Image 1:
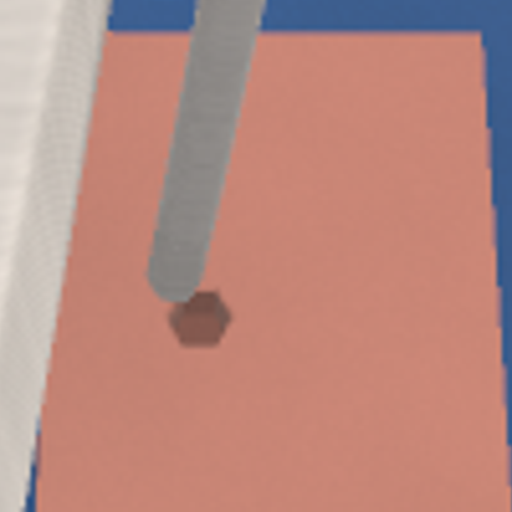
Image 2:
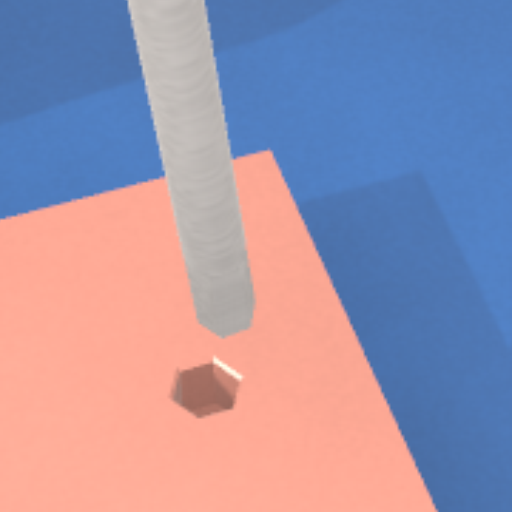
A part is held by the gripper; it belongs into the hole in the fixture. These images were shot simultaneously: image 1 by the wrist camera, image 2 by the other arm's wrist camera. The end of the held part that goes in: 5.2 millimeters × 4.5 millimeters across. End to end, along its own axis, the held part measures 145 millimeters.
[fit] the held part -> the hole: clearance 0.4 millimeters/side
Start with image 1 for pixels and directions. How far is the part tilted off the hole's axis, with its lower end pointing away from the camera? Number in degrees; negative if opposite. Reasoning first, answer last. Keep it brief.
If it were straight, the part would be seen about 23° from end-on
It's seen about 30° from end-on
Its back end leans 30 - 23 = 7° farther from the camera, so its lower end points closer to the camera
Answer: -7
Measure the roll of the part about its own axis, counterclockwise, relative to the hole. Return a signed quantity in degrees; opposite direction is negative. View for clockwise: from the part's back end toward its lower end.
2
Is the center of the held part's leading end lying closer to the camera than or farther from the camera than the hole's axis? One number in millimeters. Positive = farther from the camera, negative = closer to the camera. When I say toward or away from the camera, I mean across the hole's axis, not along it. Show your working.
Image 1: lower end at (173, 280), hole at (198, 316)
Image 2: lower end at (227, 313), hole at (206, 387)
Let g be the gap along the axis, d the offset away from image 1's camera, and s the offset to the right in image 1
s ≈ -2.3 mm
In image 1 it looks 3.2 mm out along the axis: 0.38 g + 0.93 d + 0.01 s = 3.2
In image 2 it looks 6.0 mm out along the axis: 0.61 g - 0.76 d - 0.22 s = 6.0
Solving: g = 8.8 mm, d = -0.1 mm
Answer: -0.1
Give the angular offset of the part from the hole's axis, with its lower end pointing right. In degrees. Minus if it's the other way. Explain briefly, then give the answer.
Lower end at (173, 280)
30 mm back along its center line: (211, 95)
If it were straight, that would be at (173, 129)
The difference has a component of 38.7 px right
At about 12.22 px/mm, that's 38.7 / 12.22 = 3.2 mm
Its back end leans asin(3.2 / 30) = 6° that way, so its lower end points left
Answer: -6
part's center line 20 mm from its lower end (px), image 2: (200, 176)
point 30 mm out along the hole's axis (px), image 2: (188, 146)
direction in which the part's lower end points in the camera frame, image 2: [0.01, 0.35, 0.94]
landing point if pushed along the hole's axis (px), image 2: (231, 378)
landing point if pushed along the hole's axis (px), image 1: (173, 318)
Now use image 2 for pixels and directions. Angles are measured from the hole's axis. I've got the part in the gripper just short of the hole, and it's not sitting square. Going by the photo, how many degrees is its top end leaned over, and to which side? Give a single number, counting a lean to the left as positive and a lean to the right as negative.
4°
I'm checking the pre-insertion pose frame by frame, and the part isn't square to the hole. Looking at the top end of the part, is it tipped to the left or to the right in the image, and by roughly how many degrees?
To the left, about 4°
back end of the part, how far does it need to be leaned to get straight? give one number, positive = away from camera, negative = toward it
+8°
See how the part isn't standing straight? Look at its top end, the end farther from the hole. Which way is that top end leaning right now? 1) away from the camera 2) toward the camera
2
